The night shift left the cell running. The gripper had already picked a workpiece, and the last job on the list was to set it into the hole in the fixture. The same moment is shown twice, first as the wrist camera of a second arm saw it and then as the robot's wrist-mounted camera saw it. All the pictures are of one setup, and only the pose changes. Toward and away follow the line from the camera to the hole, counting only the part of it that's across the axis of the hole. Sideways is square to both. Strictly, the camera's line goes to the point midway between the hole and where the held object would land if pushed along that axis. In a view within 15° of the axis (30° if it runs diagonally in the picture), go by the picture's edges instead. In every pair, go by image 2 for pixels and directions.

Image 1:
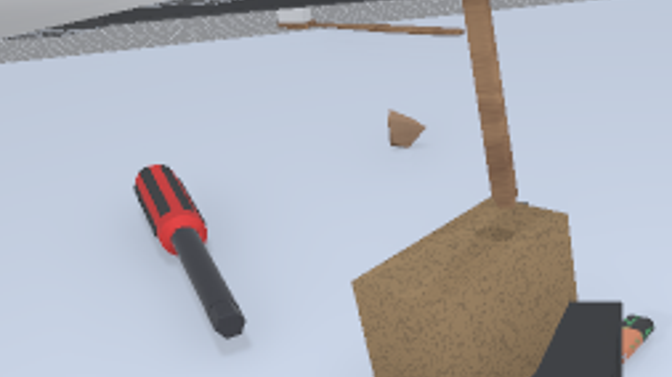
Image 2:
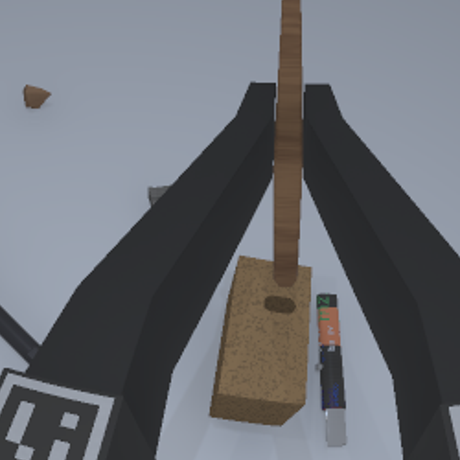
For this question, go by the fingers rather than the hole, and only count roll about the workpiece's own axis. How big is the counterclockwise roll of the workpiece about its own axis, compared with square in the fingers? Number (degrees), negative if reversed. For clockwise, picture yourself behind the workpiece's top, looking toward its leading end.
0
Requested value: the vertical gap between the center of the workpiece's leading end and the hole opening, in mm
6 mm

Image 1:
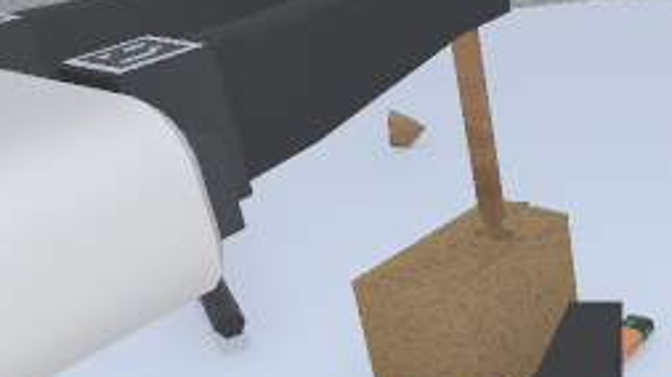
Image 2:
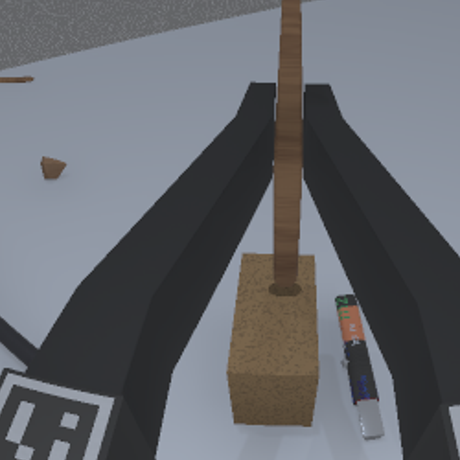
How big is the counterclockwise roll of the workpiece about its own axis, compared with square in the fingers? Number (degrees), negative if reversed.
0
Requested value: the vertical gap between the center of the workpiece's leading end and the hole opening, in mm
2 mm

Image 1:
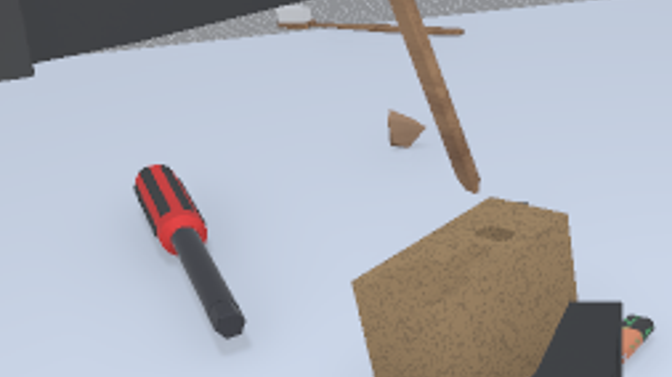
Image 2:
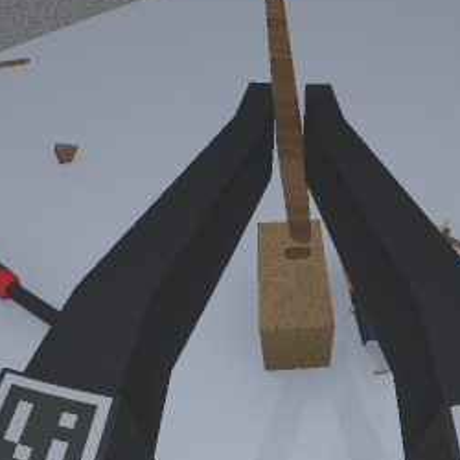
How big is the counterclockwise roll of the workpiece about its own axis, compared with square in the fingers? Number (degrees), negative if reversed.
-10
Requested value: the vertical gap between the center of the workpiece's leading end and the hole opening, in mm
17 mm

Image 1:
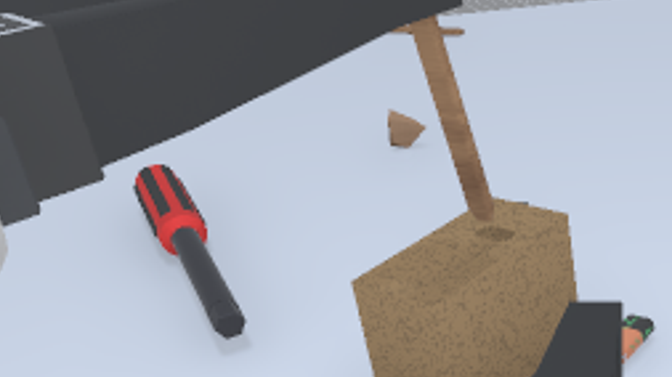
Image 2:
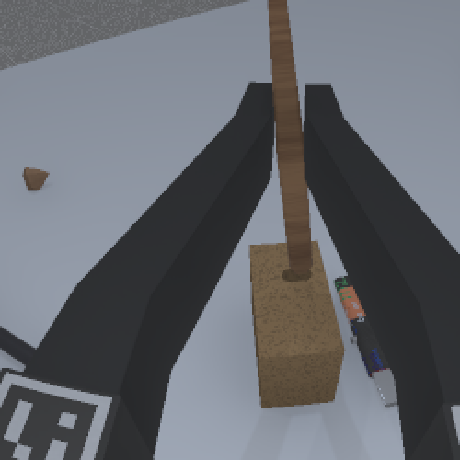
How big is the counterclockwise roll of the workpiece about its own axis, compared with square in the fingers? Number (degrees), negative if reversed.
7
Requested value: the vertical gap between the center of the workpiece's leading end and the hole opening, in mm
7 mm

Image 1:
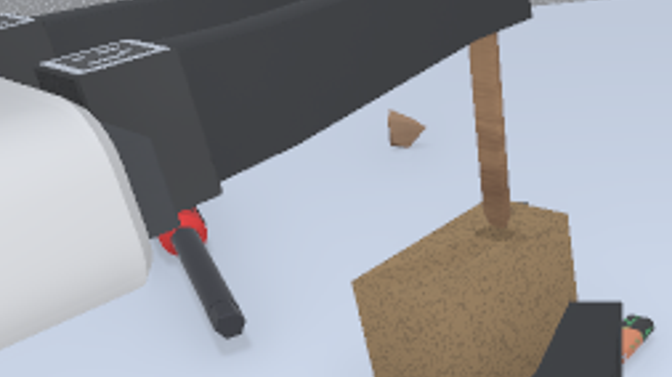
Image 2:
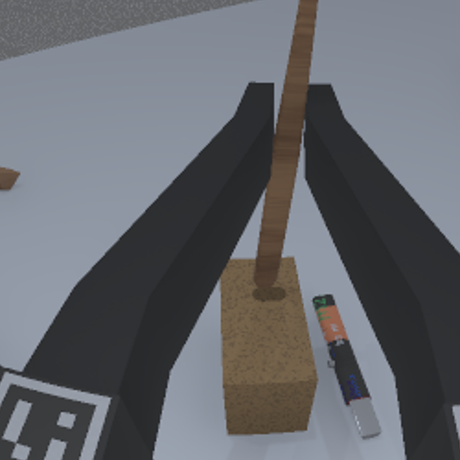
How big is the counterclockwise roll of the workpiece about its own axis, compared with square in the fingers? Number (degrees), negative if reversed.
13
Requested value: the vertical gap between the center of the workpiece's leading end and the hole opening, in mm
1 mm

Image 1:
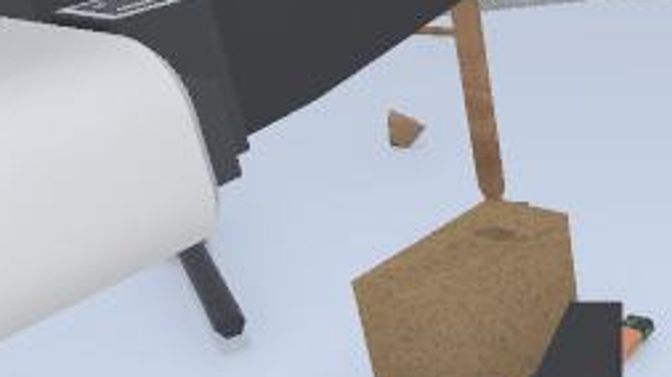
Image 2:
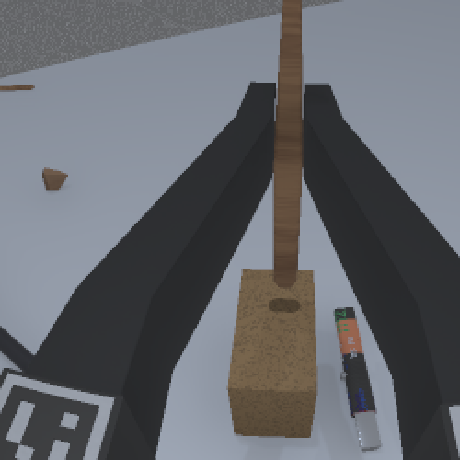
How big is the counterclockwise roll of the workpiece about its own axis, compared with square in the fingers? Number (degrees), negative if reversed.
0
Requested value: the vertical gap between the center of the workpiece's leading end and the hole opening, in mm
10 mm
